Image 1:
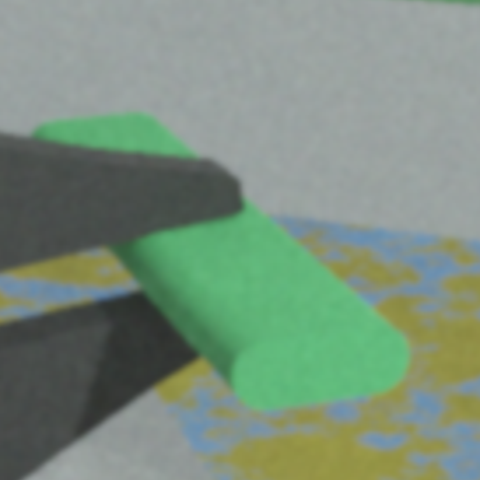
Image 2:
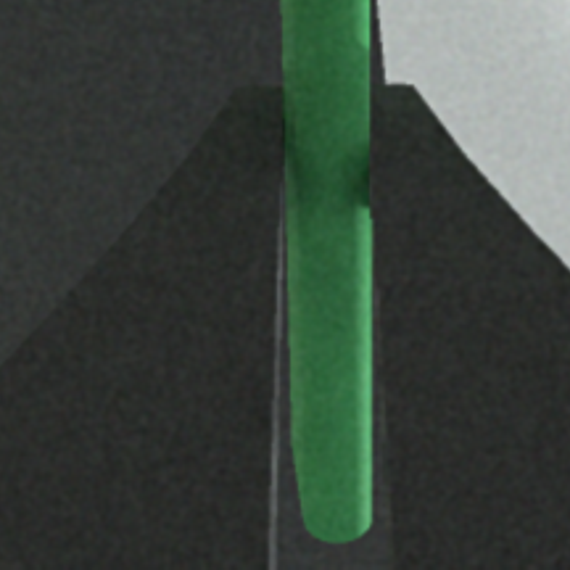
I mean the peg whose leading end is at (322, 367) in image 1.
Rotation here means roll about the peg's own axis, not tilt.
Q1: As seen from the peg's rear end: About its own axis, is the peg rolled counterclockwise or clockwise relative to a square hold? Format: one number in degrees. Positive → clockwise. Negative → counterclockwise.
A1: -6.7
